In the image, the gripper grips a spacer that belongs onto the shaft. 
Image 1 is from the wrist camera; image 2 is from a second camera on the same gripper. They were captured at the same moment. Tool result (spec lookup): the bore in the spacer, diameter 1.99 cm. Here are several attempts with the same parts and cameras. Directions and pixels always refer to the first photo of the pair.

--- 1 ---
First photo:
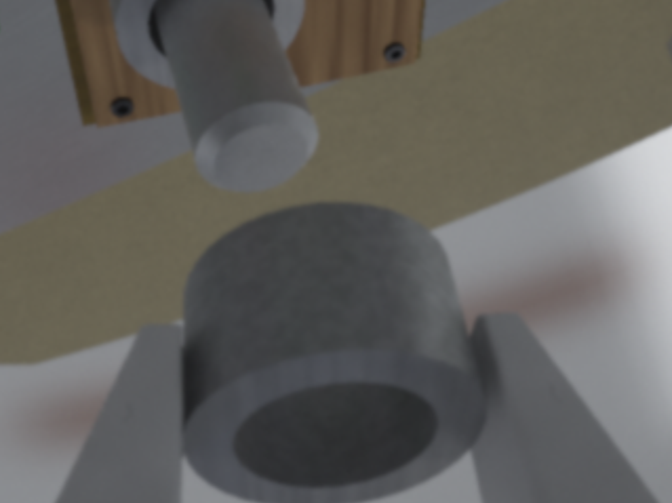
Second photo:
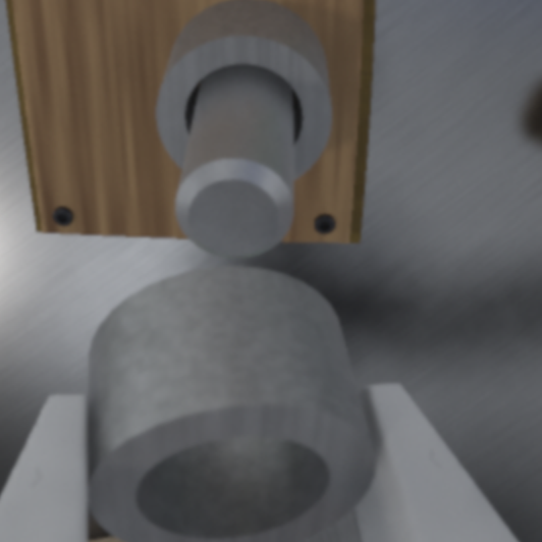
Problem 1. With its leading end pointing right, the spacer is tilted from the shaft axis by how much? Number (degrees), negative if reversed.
9

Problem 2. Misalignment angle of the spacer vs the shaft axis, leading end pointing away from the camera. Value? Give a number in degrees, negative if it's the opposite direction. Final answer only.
9

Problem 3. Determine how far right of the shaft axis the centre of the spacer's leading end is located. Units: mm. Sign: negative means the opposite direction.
1

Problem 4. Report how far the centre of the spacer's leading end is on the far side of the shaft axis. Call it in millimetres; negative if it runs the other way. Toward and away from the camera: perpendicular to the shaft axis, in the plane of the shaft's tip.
-3

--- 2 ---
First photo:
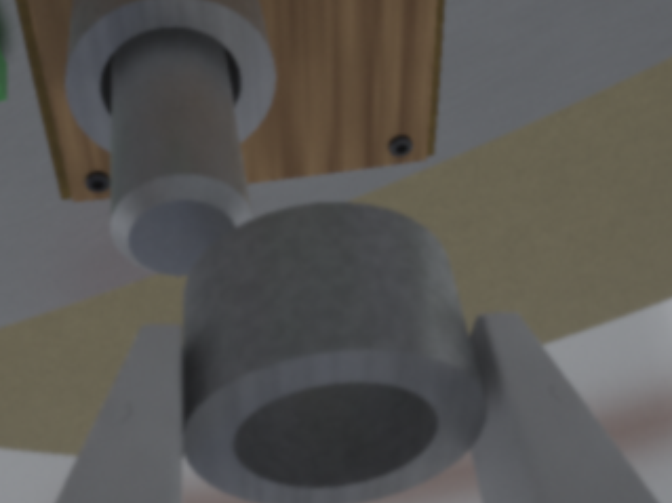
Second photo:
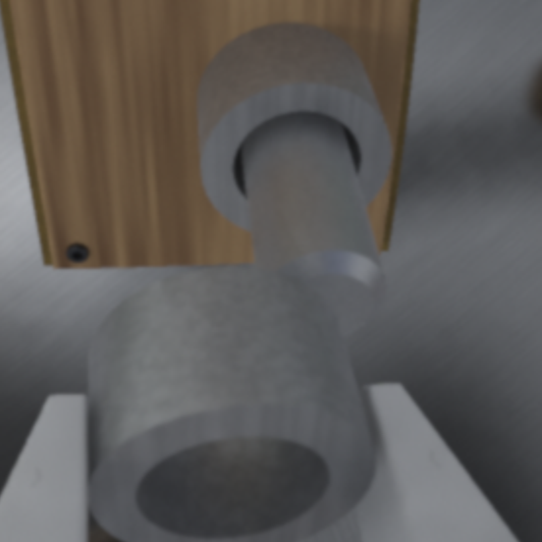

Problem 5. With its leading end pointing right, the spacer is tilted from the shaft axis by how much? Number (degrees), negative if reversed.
4

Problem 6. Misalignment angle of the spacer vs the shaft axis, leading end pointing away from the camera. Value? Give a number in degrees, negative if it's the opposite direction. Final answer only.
0

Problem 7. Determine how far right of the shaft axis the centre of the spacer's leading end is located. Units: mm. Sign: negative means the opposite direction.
14

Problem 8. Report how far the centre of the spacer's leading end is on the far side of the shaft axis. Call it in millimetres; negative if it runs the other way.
3

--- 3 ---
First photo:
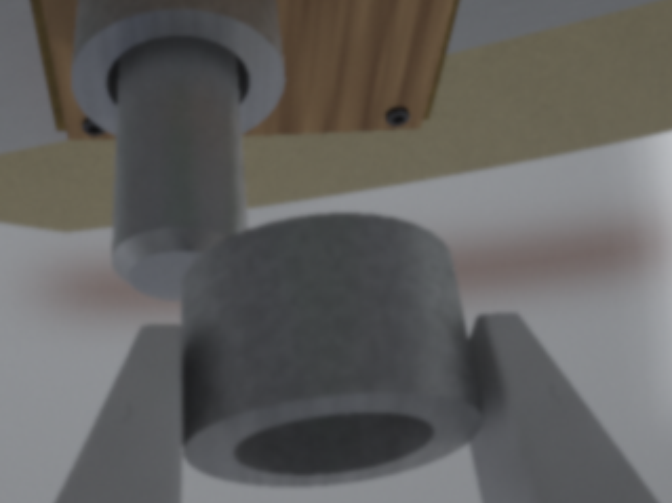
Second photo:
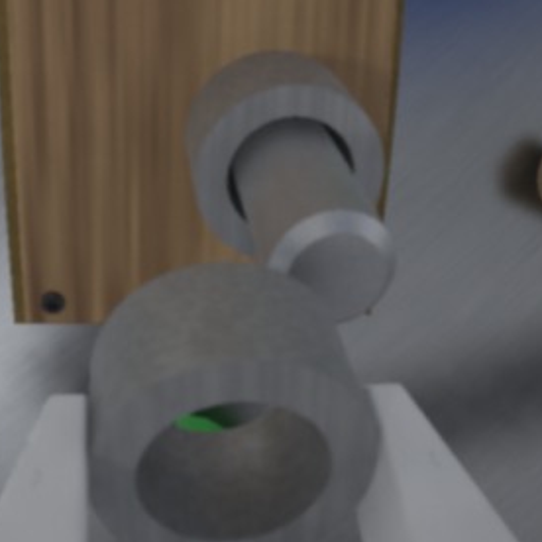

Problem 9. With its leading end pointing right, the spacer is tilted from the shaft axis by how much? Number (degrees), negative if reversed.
0

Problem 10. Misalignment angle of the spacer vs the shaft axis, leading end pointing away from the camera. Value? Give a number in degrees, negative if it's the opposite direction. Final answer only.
0

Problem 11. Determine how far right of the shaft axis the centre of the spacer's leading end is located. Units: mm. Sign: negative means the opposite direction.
15

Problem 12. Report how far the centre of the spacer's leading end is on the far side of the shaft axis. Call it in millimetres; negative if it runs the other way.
-7

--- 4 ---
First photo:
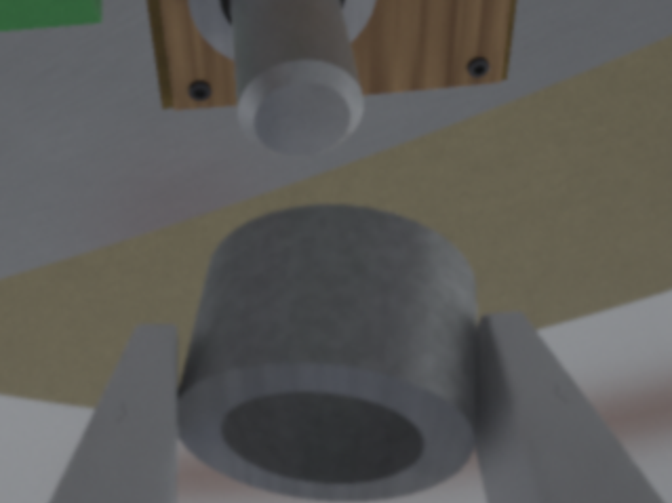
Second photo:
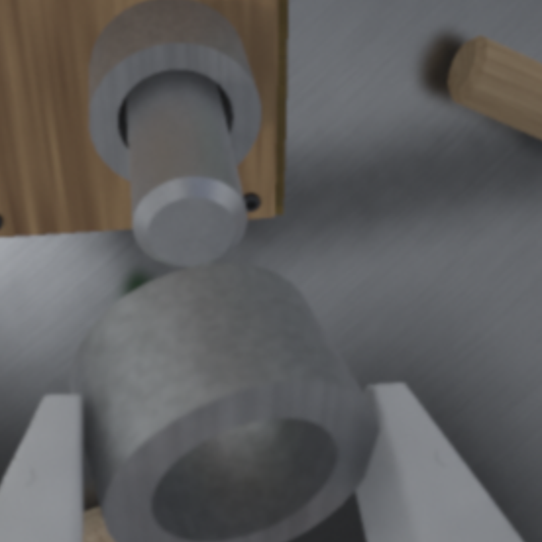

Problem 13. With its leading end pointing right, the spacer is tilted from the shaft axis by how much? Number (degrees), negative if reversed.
12

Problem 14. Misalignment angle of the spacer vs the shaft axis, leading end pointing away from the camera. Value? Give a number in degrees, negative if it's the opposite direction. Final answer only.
-1

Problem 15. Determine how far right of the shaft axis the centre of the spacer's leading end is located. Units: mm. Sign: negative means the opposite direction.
2

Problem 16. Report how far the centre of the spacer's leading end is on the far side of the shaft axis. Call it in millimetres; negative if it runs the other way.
2

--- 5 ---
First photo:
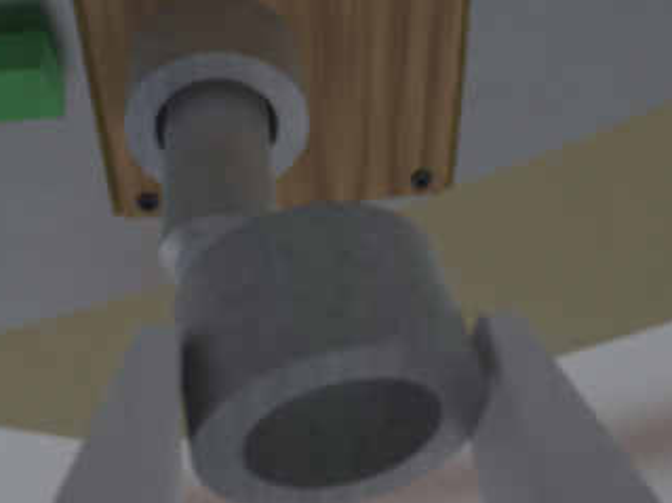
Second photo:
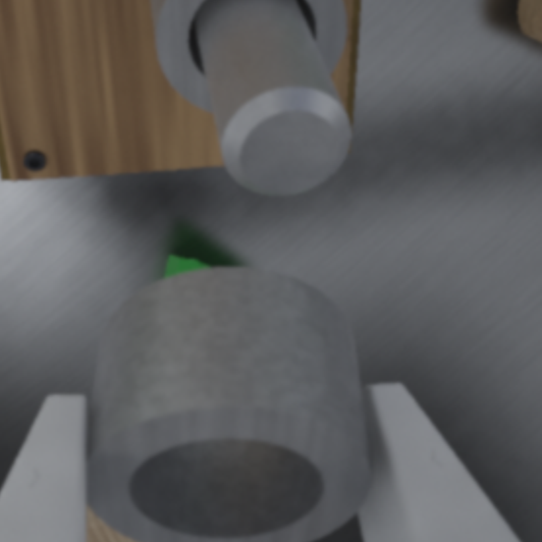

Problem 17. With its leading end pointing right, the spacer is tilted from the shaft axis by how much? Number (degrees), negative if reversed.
-6

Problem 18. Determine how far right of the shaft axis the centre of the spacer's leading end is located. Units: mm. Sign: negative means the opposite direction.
10

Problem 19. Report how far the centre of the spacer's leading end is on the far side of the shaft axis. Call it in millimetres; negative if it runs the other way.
-15
